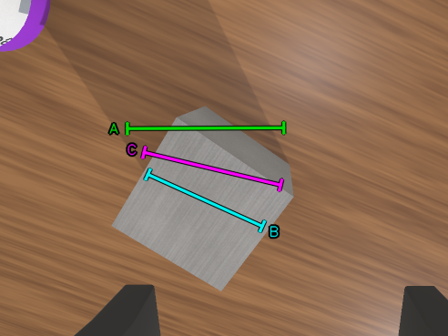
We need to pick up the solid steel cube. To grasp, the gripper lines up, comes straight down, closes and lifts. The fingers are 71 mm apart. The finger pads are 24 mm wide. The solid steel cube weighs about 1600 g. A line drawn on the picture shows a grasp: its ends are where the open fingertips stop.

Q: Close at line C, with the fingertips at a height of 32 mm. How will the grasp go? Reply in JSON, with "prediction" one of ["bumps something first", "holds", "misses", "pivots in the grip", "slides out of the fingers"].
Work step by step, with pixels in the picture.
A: Open fingertips: (144, 152) and (280, 185)
Way in: a finger hits the solid steel cube at (276, 218).
Answer: {"prediction": "bumps something first"}
